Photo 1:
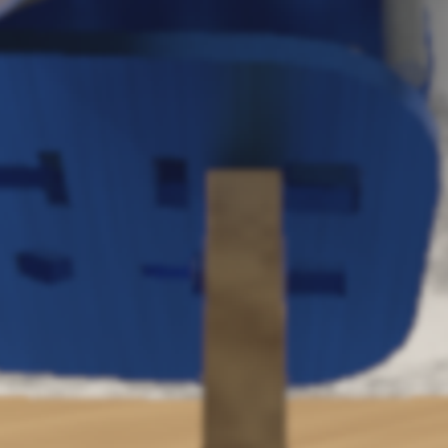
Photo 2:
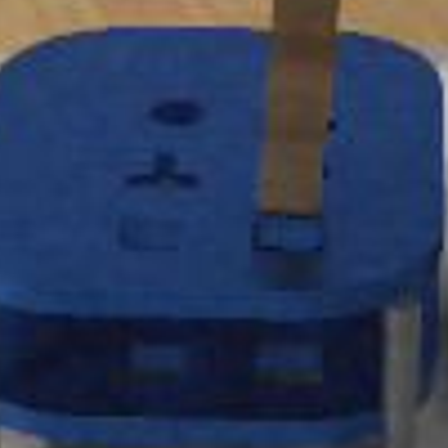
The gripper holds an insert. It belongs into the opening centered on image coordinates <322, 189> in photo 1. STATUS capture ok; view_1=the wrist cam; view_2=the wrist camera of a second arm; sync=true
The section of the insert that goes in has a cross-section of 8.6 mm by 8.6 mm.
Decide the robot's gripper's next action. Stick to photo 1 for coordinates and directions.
Swing the insert's rear end 3° left and 5° away from the camera, pivoting on its leading end. Move the insert 9.4 mm right and 0.6 mm towards the camera. Then push it straight in.
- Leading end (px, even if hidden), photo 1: (244, 192)
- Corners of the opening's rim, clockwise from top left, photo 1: (282, 161), (364, 163), (359, 215), (281, 212)
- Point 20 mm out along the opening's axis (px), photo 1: (319, 326)
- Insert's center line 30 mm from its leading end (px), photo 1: (244, 395)
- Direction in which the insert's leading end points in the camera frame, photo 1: [0.00, -0.67, 0.75]
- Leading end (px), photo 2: (288, 198)
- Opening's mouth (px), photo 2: (288, 235)
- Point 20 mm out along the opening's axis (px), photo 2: (288, 100)
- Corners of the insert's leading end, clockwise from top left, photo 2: (263, 181), (316, 186), (313, 215), (259, 209)
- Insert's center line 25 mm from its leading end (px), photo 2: (303, 34)
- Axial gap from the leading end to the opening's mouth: 0.7 mm
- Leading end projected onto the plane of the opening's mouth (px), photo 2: (288, 202)
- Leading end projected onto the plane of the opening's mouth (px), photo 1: (244, 188)
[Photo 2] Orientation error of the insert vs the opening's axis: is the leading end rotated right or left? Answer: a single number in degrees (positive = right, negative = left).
-5
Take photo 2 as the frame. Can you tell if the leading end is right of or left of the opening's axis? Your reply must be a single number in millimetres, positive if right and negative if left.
0.0
